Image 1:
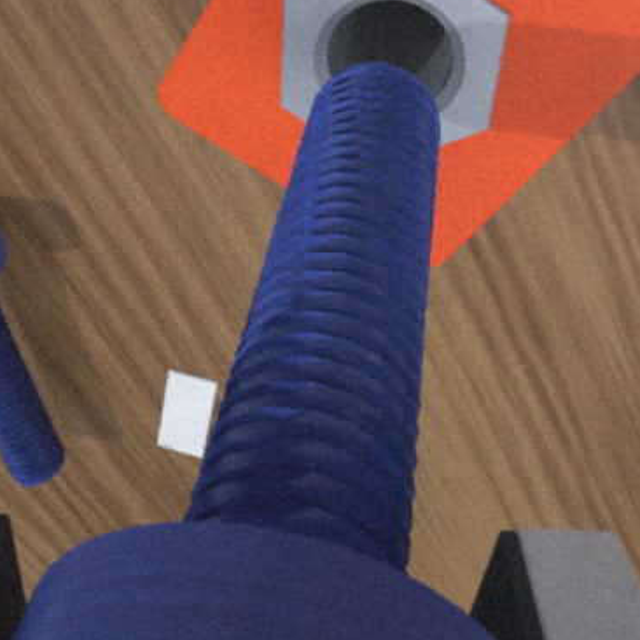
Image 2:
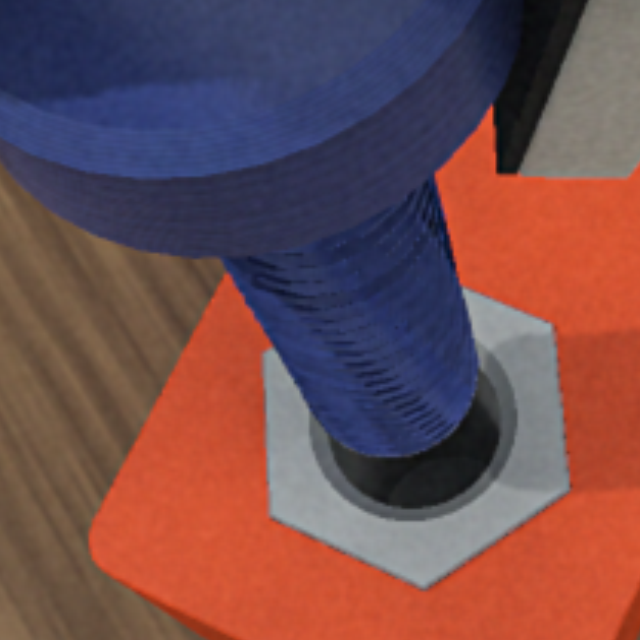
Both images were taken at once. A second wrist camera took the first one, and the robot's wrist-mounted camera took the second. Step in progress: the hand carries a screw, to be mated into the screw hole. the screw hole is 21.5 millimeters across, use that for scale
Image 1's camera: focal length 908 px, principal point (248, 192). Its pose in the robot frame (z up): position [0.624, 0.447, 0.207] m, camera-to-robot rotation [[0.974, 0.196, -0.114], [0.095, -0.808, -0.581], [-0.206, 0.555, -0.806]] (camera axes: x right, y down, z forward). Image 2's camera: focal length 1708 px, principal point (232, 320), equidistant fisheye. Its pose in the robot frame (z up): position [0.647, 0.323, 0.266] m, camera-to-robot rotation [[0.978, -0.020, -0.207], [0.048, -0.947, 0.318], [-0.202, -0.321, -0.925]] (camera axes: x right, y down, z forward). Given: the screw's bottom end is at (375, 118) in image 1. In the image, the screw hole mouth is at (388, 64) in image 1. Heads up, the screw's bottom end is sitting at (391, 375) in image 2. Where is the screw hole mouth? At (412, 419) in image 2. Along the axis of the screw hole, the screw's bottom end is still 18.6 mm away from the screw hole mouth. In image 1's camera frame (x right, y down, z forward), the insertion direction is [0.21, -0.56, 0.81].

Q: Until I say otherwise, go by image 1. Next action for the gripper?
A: It's lined up and straight, so guide it straight in.
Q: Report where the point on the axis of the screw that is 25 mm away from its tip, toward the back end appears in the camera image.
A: (357, 212)
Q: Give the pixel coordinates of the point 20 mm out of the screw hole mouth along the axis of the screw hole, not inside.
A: (377, 122)
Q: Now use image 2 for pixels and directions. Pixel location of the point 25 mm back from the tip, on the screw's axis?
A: (362, 301)
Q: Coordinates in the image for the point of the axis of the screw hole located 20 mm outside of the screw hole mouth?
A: (393, 371)
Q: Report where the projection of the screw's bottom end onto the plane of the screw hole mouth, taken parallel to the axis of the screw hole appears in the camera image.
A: (409, 419)
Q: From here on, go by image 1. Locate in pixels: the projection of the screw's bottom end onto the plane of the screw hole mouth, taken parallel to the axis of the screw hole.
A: (385, 64)
